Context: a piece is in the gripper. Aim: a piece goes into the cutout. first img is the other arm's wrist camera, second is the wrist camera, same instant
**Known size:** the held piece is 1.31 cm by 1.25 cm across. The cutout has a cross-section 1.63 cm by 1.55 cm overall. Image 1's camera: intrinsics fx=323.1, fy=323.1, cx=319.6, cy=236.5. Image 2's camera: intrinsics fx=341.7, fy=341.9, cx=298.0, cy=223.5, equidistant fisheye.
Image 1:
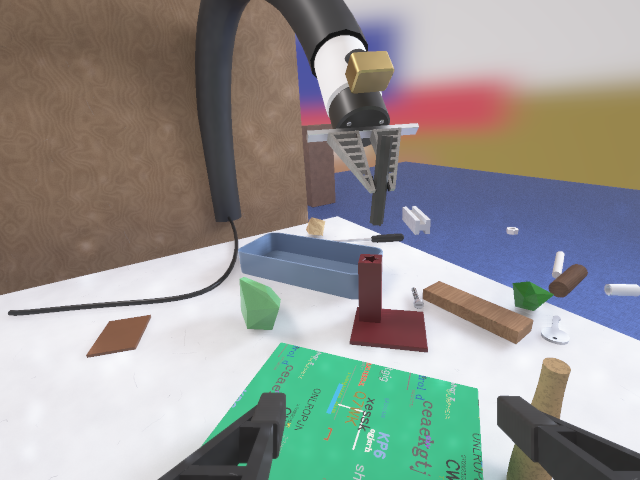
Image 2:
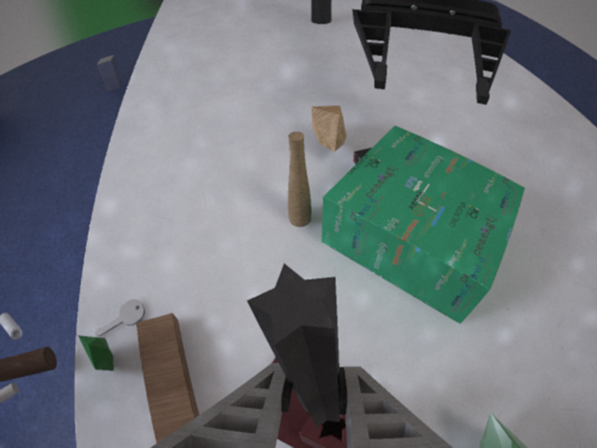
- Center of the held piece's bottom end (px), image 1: (376, 224)
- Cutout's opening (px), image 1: (370, 258)
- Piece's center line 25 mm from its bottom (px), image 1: (379, 199)
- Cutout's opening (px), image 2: (333, 424)
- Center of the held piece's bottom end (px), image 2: (324, 410)
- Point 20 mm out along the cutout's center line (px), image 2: (336, 420)
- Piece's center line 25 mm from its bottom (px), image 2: (319, 395)
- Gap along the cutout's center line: 36.8 mm
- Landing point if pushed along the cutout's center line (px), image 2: (321, 421)
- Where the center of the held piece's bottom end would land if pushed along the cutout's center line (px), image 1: (376, 258)

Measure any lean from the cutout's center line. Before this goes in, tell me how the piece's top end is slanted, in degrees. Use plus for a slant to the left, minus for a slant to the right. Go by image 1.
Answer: -5.3°

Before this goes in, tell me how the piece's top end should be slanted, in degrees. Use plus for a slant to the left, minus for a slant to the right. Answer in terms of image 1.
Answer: +5.3°

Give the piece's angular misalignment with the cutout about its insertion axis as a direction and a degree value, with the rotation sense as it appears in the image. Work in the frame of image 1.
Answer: anticlockwise 24.9 deg

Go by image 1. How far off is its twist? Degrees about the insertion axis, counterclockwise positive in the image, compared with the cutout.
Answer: +24.9
